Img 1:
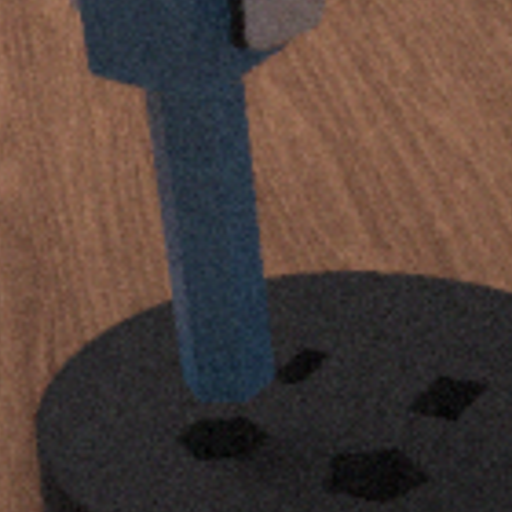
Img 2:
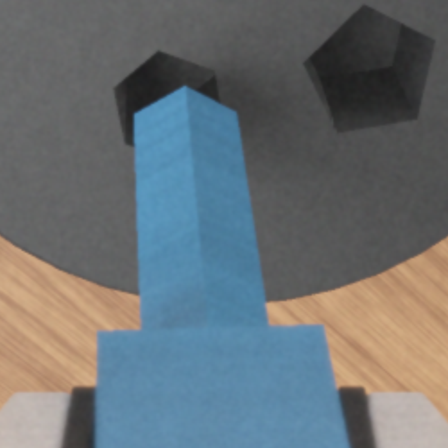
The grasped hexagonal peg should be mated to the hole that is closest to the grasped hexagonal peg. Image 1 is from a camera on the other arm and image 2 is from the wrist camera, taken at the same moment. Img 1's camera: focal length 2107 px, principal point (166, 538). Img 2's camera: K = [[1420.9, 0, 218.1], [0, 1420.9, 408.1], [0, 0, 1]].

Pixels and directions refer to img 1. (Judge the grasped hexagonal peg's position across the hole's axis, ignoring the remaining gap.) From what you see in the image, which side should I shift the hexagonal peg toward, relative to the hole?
The left
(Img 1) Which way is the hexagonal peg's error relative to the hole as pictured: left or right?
Right
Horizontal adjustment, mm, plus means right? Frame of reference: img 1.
-1.3 mm
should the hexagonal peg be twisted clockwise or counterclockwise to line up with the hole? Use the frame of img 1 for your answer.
counterclockwise
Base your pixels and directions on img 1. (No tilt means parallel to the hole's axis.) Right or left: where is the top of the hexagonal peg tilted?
left
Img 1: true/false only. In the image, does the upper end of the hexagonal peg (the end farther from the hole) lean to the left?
true
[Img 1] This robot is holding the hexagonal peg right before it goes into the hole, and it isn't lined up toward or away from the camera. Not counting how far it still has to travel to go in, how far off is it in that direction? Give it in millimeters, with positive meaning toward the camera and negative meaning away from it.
+1.3 mm
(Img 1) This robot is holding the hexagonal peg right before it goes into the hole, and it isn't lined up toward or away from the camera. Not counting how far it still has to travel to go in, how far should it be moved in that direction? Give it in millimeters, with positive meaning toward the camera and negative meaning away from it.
-1.3 mm
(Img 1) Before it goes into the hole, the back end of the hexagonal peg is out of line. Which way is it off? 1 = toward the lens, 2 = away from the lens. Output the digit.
1
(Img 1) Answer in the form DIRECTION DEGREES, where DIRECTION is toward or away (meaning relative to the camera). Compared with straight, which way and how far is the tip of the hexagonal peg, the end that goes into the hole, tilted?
away 6
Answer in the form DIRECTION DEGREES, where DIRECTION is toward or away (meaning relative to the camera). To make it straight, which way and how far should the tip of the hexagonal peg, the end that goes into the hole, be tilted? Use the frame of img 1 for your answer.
toward 6
